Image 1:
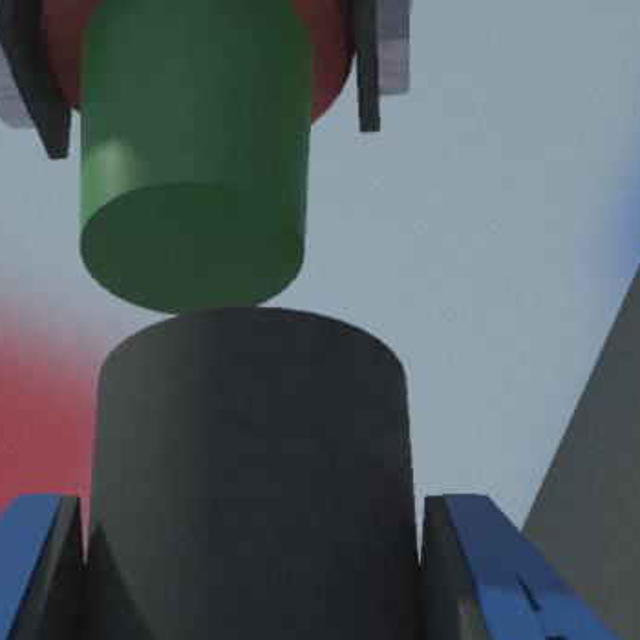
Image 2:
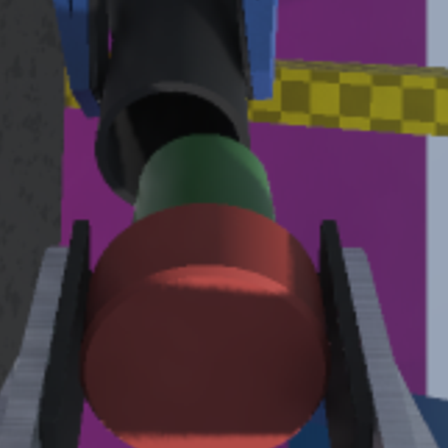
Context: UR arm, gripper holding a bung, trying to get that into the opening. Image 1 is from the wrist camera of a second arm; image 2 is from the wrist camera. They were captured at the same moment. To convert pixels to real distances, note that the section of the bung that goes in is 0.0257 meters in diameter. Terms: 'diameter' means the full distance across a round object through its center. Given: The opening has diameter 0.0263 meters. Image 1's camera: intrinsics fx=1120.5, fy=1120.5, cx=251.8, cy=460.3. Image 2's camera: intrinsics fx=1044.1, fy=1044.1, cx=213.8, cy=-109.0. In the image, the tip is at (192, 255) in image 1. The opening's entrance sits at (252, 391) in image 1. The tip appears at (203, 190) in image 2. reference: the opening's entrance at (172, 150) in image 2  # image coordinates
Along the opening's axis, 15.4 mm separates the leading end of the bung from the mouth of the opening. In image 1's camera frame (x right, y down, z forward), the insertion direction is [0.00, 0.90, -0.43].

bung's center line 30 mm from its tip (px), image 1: (198, 40)
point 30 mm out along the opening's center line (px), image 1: (252, 153)
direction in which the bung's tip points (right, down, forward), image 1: [0.00, 0.90, -0.43]
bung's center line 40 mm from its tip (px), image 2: (205, 359)
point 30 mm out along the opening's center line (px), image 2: (168, 253)
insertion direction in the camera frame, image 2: [-0.01, -0.34, 0.94]
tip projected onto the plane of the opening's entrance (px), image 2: (203, 141)
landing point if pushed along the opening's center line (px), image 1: (188, 385)
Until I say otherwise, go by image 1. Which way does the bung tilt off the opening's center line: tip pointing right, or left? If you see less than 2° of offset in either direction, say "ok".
ok
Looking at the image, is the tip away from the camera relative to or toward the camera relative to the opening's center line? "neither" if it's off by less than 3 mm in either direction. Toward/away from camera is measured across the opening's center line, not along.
neither
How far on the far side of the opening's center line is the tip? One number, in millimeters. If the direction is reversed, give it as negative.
-1.1
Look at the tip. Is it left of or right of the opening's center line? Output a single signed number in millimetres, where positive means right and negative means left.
-6.2
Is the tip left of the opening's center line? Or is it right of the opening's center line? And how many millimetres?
left, 6.2 mm
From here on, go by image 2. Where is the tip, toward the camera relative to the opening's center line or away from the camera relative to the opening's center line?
toward
